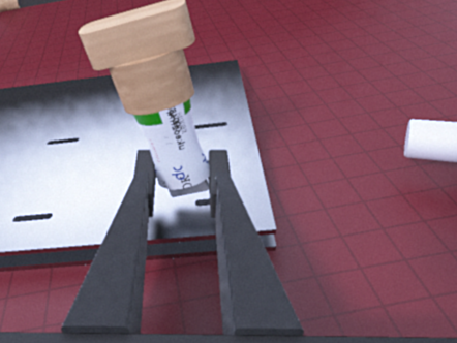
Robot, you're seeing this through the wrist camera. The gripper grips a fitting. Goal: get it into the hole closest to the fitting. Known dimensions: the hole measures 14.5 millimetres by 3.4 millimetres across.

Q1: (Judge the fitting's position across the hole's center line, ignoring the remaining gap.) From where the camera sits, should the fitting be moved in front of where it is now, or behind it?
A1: in front
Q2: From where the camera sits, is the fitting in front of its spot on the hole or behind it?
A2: behind
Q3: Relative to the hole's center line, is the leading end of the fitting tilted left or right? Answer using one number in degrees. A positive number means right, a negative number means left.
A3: 7.8
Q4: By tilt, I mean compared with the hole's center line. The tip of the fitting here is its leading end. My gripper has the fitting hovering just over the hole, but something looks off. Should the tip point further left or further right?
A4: Further left.
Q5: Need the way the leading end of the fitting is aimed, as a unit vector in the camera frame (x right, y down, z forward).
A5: [0.27, 0.77, 0.57]
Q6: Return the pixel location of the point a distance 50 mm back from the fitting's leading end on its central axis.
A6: (143,54)
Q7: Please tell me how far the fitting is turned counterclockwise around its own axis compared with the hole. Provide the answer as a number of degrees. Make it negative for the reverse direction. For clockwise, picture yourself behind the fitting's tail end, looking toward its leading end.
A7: 0.3
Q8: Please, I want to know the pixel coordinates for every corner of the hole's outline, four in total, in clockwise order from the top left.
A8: (194,199), (238,195), (239,202), (195,206)
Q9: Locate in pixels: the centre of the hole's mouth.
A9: (216,201)
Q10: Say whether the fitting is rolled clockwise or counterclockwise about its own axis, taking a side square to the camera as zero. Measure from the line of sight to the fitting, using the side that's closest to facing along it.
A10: Clockwise
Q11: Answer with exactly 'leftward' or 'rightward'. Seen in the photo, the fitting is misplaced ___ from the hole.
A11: leftward
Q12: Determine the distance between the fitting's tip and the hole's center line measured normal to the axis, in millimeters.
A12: 9 mm
